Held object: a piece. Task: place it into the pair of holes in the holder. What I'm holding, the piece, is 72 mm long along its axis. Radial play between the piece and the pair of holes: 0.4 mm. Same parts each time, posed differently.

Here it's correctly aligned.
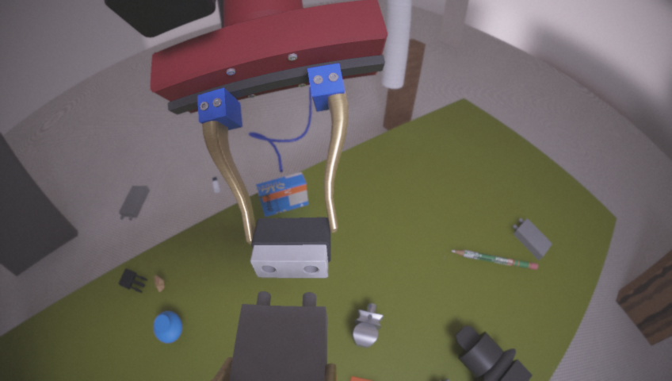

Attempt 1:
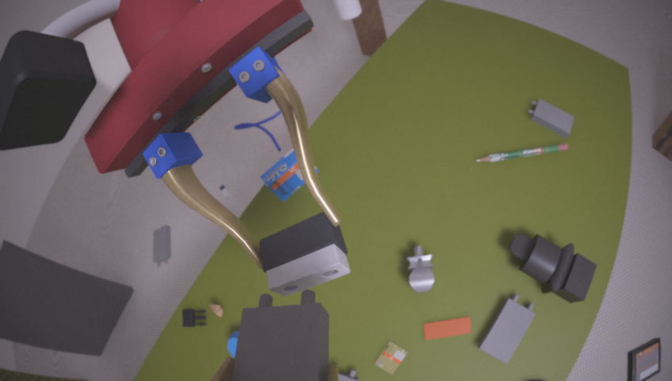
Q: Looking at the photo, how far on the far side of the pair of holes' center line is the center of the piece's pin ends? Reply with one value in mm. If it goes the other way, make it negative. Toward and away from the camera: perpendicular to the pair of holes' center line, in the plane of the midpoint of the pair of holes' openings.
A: 2.1
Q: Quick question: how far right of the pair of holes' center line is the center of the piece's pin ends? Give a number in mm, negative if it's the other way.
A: -12.0
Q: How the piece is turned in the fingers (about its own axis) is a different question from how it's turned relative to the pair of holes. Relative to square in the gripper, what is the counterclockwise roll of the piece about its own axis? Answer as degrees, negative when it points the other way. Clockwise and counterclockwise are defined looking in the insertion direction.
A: 14
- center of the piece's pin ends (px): (286, 294)
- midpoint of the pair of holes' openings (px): (309, 281)

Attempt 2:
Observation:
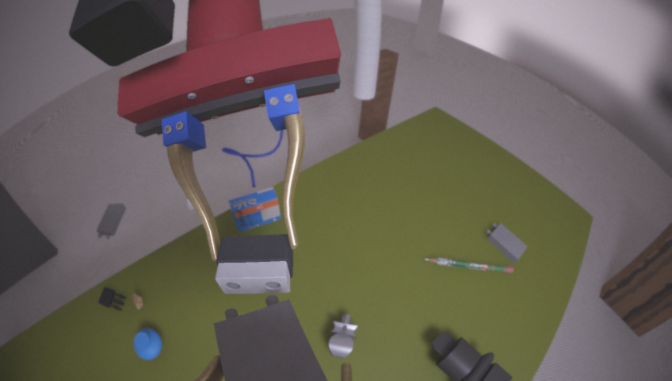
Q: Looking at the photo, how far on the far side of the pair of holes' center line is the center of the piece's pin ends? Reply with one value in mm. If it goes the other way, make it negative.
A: 0.0
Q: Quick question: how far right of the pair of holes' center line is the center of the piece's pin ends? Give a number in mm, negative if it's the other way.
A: 0.1
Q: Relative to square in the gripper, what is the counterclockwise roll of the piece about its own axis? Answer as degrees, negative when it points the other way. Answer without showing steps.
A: 2
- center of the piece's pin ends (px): (250, 305)
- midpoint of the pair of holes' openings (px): (252, 286)

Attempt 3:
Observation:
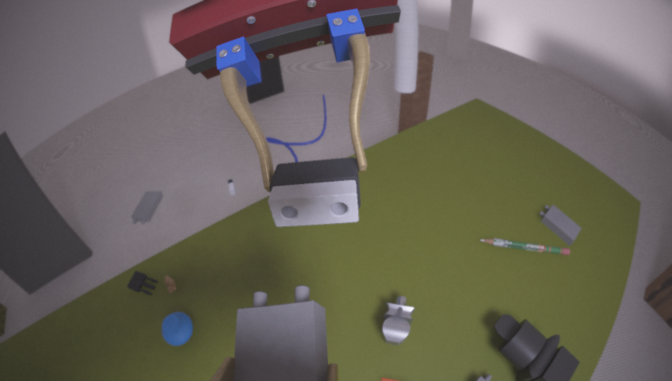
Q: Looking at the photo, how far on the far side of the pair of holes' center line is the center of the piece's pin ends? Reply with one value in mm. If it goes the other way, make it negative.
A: 33.2
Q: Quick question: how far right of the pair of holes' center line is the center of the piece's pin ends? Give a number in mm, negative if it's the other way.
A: -9.5
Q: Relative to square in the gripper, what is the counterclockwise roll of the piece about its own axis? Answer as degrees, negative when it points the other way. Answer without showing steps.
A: 17
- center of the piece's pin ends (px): (280, 290)
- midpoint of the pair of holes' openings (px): (313, 211)

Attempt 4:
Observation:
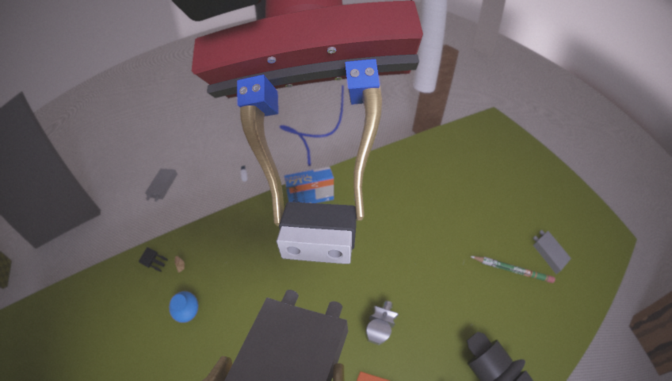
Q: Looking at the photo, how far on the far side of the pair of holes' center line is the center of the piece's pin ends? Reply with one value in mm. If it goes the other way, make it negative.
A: 0.6
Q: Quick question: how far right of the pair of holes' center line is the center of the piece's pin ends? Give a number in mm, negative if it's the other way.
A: 4.2
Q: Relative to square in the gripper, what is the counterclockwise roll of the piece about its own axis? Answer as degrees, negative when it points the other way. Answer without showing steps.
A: 3
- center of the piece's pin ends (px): (314, 298)
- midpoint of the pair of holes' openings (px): (313, 253)

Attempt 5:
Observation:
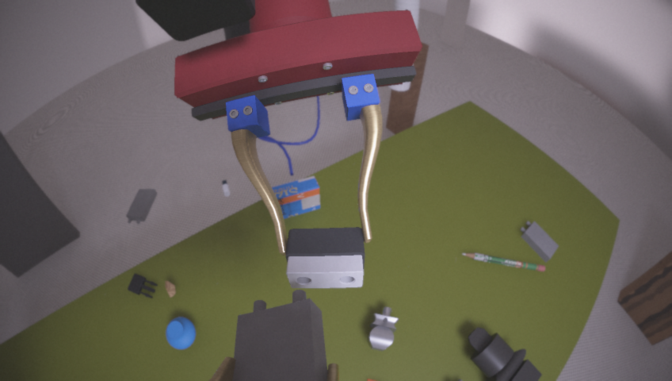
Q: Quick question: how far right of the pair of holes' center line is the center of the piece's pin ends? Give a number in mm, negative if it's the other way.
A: -22.5
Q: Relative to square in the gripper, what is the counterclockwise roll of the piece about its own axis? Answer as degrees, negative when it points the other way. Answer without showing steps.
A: 19
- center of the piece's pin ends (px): (279, 297)
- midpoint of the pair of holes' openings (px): (325, 280)

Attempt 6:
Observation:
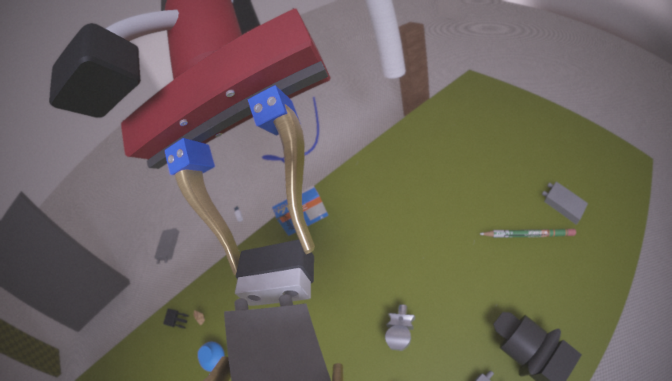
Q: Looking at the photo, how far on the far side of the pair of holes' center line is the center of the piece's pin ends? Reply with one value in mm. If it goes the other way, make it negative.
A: -7.1
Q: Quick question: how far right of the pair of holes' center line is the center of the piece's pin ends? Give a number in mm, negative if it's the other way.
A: -4.3
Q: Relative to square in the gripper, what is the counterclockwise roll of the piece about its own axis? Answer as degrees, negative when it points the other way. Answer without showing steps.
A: -13
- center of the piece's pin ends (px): (263, 299)
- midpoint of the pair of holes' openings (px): (271, 296)

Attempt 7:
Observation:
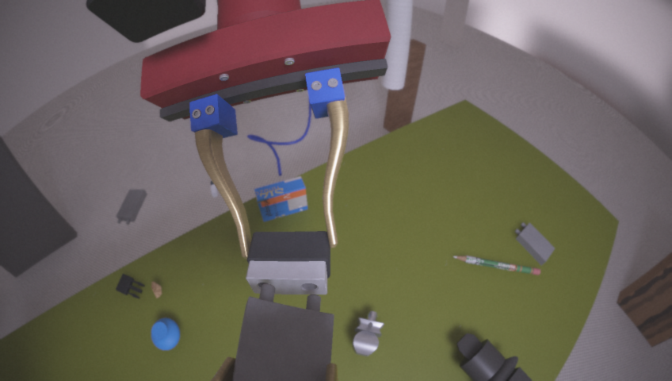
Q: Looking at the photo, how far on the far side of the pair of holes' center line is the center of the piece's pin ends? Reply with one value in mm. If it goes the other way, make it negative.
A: -4.5
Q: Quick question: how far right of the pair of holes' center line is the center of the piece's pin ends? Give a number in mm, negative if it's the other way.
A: 2.4
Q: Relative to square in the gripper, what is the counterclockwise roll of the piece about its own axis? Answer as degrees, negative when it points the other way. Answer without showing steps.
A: -24
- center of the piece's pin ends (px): (291, 291)
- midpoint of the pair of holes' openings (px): (287, 287)
